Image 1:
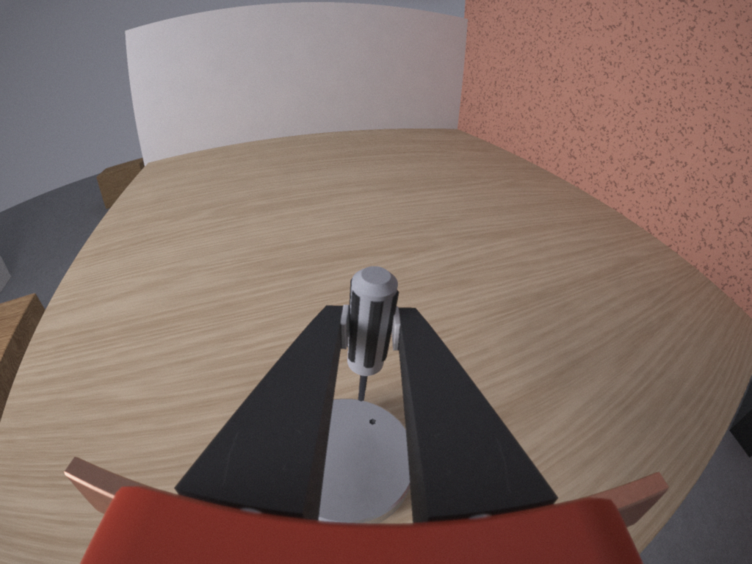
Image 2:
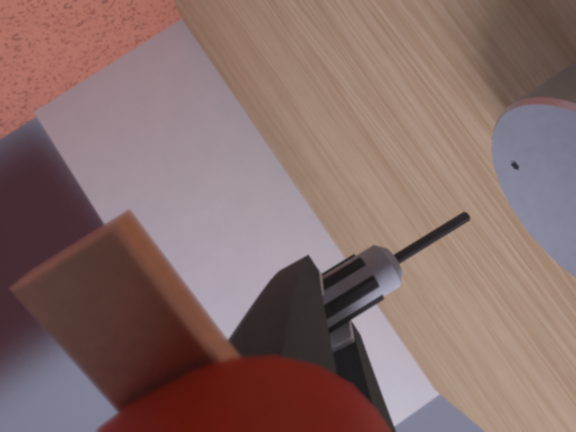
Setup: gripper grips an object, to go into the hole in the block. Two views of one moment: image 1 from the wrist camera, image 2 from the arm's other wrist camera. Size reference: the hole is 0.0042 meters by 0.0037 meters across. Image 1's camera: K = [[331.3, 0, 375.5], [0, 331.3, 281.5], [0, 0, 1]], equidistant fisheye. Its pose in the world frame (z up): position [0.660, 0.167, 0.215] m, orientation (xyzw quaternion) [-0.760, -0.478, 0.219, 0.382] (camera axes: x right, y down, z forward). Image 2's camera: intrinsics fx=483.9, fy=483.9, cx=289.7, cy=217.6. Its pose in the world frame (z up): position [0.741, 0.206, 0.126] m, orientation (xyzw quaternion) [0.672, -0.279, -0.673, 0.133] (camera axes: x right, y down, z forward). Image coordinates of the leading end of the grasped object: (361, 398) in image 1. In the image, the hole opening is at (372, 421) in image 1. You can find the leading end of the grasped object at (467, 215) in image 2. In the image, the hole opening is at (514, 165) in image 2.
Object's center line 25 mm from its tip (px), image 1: (364, 371)
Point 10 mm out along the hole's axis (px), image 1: (373, 413)
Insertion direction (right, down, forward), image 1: [-0.03, 0.79, 0.61]
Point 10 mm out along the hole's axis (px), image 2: (490, 181)
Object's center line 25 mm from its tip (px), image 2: (406, 252)
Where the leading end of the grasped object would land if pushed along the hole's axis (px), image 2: (518, 180)
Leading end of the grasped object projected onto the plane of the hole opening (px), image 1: (361, 418)

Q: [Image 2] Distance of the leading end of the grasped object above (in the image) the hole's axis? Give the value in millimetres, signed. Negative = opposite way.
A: -5.1

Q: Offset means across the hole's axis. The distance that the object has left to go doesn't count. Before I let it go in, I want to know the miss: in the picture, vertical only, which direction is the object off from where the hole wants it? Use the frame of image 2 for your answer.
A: Down

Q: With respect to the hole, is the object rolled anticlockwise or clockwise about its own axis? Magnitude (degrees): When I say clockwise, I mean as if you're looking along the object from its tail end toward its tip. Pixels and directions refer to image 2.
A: Can't tell exactly from this view: probably between 12° clockwise and 29° anticlockwise. A closer look or another angle would help.

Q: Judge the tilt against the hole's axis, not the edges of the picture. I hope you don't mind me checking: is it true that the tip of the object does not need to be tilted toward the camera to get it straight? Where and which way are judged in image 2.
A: No

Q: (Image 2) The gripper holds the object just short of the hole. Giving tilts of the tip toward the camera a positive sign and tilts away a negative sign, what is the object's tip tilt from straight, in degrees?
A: -3°

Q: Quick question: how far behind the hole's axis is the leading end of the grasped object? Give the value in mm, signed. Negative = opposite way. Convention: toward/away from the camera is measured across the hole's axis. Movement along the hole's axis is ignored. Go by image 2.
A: 4.6

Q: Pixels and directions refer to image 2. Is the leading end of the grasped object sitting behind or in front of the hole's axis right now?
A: Behind

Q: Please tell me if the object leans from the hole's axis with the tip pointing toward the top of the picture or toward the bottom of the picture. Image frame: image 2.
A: Down

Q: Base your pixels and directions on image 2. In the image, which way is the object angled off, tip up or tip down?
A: Tip down

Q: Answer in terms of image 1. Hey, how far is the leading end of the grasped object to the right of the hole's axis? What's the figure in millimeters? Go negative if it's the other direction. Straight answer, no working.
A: -6.6

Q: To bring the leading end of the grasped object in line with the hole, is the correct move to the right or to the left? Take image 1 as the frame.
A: Right
